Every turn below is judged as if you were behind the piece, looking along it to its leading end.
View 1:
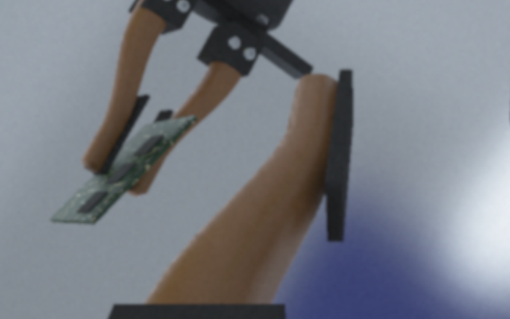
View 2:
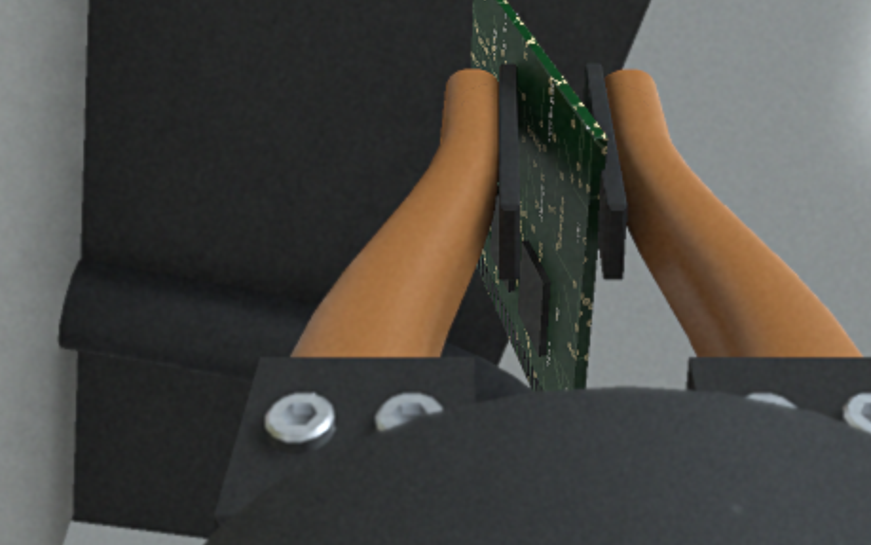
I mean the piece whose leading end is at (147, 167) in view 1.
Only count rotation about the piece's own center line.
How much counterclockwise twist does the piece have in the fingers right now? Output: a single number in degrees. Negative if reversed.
16
